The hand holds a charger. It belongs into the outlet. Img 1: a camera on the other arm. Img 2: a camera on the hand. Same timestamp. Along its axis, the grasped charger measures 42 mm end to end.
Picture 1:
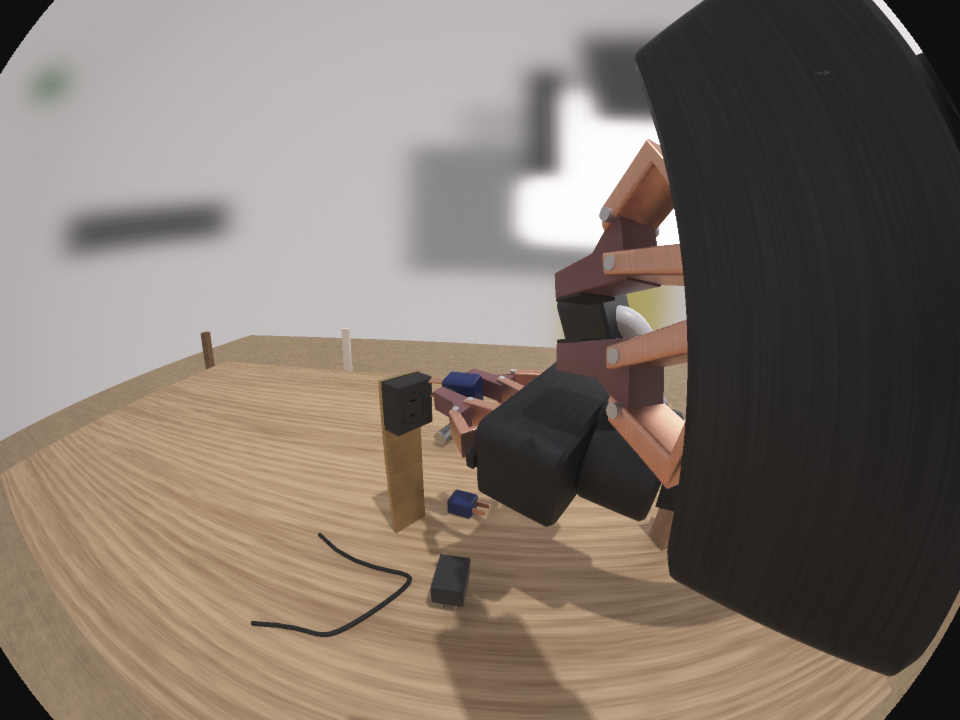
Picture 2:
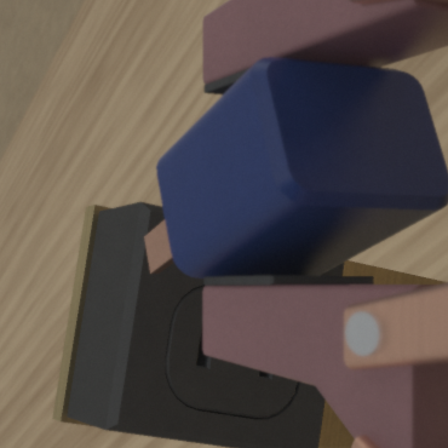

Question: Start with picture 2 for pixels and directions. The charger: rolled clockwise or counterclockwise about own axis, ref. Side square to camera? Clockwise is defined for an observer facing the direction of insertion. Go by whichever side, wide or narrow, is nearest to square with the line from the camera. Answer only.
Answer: clockwise
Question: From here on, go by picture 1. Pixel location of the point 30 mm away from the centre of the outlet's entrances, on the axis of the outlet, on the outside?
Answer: [439, 419]
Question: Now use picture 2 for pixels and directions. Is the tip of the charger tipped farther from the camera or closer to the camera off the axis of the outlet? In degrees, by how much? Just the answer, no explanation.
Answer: 0°
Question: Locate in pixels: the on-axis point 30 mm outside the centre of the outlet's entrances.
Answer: [358, 365]
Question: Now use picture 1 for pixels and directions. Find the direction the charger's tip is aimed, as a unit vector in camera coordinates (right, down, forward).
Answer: [-0.93, -0.08, 0.36]
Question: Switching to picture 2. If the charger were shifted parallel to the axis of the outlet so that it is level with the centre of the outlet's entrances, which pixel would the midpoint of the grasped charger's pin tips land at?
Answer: [164, 258]
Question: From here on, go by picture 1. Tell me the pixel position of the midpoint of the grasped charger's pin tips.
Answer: [430, 387]
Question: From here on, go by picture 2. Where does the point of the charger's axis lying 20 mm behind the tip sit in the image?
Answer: [255, 205]
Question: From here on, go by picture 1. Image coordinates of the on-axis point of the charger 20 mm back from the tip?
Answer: [453, 389]
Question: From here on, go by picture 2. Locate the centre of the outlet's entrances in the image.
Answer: [237, 352]
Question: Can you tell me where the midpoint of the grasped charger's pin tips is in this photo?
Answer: [185, 256]
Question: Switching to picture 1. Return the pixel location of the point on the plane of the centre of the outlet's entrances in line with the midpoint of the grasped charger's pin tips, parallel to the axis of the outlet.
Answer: [425, 385]
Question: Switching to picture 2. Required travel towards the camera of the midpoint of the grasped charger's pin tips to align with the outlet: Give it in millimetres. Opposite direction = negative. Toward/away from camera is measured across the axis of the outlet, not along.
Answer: -14.4
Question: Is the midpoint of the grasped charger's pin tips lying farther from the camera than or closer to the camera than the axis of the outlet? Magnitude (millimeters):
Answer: 14.4 mm closer
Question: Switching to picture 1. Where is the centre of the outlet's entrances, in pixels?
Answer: [413, 408]
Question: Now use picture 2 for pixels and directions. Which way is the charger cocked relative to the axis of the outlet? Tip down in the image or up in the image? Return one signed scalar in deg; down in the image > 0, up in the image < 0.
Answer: 19
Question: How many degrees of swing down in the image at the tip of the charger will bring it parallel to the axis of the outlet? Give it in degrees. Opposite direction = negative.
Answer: -19
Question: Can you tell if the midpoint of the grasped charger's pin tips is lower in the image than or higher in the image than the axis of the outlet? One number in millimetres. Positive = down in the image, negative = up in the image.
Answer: -16.1
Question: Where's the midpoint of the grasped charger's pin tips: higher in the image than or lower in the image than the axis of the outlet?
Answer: higher
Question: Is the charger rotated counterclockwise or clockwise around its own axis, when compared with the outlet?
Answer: counterclockwise
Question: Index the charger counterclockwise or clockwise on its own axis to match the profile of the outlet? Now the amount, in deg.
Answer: 10° clockwise
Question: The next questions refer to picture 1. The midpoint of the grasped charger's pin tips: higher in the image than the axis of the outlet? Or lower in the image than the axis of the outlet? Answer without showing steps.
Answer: higher
